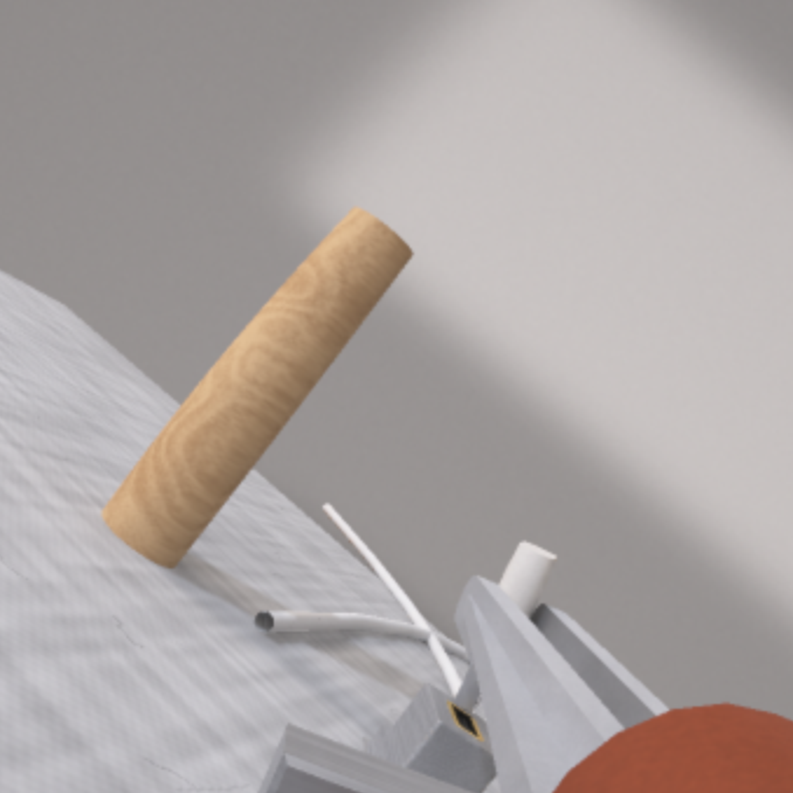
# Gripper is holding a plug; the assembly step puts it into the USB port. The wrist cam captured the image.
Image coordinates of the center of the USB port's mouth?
[464, 720]
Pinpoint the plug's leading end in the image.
[467, 702]
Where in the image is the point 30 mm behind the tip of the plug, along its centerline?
[529, 570]
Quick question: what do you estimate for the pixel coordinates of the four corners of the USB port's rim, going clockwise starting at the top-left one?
[450, 703], [470, 716], [479, 738], [458, 725]
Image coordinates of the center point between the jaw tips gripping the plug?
[506, 611]
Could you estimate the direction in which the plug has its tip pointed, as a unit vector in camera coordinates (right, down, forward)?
[-0.39, 0.90, 0.19]
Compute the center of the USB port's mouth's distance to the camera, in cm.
18.4 cm
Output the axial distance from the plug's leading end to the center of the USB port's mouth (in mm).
2 mm
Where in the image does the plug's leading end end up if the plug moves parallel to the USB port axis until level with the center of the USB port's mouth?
[461, 710]
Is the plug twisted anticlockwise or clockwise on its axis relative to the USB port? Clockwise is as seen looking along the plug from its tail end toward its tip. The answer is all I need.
Clockwise
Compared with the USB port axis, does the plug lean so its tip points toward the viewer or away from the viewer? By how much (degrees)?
Away, 5°
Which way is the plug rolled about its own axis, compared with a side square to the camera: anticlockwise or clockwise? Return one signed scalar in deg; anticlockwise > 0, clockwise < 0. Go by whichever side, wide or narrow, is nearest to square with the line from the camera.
-5
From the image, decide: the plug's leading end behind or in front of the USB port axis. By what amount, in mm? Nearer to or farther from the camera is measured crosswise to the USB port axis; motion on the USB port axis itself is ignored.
Unclear from this view: probably between 0 mm and 11 mm behind. I'd look again from closer, or from another side.
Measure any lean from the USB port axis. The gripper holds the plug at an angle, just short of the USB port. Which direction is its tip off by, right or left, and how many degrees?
Right, 11 degrees
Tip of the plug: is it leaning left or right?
Right.
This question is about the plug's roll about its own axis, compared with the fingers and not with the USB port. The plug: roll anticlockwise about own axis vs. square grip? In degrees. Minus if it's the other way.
-20
